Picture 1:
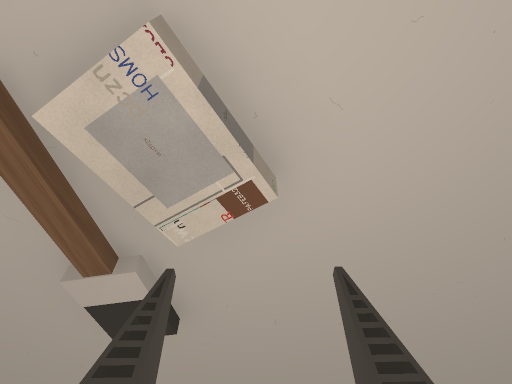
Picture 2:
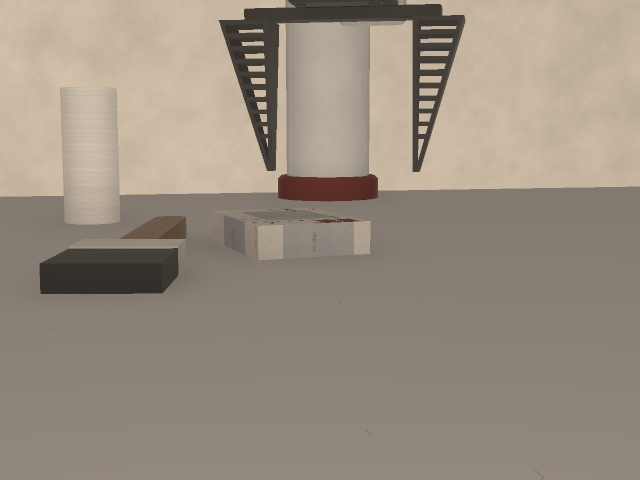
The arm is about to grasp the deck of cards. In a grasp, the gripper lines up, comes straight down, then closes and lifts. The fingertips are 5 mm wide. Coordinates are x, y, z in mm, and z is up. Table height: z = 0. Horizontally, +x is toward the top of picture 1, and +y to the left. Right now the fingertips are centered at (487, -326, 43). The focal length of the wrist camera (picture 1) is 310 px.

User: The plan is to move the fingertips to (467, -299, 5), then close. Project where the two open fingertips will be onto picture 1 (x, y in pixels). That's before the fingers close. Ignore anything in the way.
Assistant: (146, 240) and (266, 239)

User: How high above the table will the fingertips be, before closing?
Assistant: 5 mm

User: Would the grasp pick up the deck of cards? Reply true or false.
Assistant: false

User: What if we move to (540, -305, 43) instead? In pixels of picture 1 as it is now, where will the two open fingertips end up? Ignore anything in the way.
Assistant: (82, 166) and (291, 164)
